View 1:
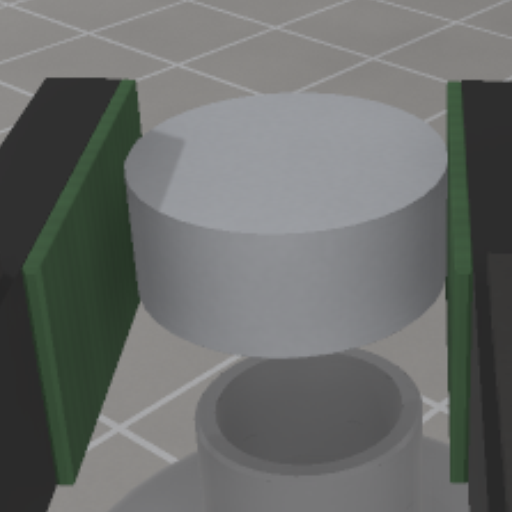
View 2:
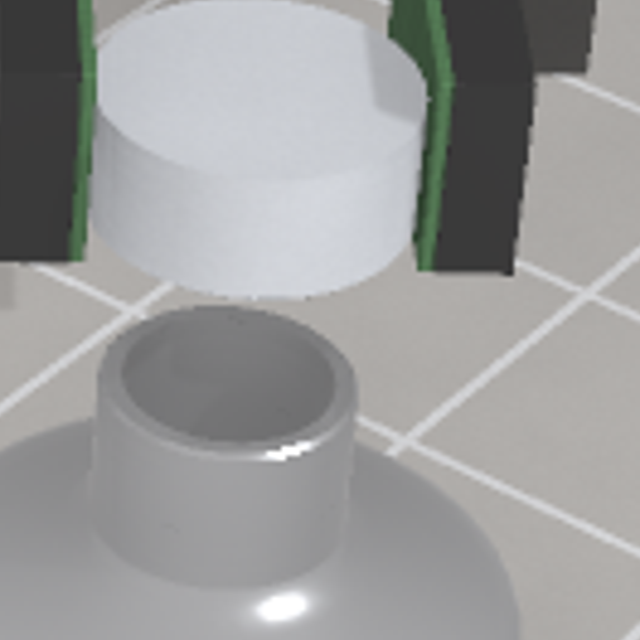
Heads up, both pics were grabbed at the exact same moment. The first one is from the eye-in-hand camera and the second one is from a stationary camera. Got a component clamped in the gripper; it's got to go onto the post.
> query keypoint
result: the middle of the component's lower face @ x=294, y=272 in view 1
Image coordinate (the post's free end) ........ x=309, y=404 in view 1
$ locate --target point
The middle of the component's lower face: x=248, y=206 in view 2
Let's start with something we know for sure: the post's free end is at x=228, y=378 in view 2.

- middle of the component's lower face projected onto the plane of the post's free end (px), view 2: x=234, y=364
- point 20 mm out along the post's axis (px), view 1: x=301, y=241
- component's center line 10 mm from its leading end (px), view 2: x=257, y=113

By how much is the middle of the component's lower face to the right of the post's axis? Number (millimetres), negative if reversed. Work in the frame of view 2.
0.4
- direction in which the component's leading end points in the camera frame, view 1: [-0.02, 0.88, 0.47]
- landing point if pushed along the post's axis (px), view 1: x=301, y=416

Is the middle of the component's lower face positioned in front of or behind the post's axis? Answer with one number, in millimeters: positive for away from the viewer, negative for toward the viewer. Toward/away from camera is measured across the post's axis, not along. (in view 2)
2.1

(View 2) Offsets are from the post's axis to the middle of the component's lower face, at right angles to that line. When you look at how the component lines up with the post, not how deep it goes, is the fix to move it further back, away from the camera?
No
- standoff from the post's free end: 17.6 mm
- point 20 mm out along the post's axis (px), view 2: x=245, y=197
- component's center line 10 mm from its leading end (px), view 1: x=289, y=182
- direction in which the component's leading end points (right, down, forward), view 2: [-0.04, 0.82, 0.58]
